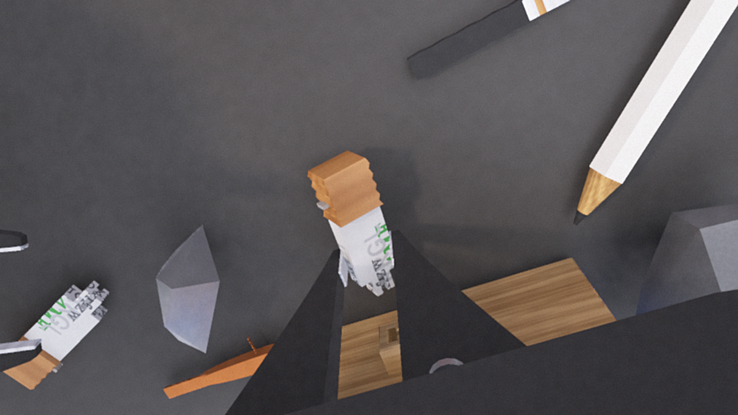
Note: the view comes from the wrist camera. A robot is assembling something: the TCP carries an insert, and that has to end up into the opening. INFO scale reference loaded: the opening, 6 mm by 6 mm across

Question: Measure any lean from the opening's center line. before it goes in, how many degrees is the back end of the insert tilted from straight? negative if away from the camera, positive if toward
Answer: +5°
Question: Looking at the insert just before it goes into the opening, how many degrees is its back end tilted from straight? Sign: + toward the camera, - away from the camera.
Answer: +5°
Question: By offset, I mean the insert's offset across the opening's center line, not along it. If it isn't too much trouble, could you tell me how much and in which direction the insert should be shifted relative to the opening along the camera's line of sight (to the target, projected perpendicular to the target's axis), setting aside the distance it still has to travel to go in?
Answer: 16 mm toward the camera
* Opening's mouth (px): [398, 331]
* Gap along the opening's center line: 5 mm
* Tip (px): [381, 287]
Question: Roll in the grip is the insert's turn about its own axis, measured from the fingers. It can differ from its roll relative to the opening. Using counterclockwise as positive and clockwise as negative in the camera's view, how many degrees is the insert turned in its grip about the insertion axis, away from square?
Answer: +29°
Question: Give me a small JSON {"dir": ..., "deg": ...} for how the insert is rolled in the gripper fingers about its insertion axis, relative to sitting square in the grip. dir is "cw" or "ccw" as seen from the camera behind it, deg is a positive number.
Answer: {"dir": "ccw", "deg": 29}
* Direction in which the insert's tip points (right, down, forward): [0.30, 0.84, 0.45]
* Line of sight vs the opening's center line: 56°
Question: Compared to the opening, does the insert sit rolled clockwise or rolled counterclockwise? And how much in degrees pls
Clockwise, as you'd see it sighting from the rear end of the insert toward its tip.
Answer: 29° counterclockwise
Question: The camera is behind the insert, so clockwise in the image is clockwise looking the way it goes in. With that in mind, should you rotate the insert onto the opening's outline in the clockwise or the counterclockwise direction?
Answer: Rotate it in the clockwise direction.
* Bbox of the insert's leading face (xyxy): [368, 278, 393, 296]
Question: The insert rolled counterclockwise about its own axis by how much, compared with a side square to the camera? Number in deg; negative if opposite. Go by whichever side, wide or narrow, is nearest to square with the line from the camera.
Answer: +20
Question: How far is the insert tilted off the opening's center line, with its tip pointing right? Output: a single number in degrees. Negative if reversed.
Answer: -1
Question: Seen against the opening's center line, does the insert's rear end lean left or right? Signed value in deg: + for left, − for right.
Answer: -1
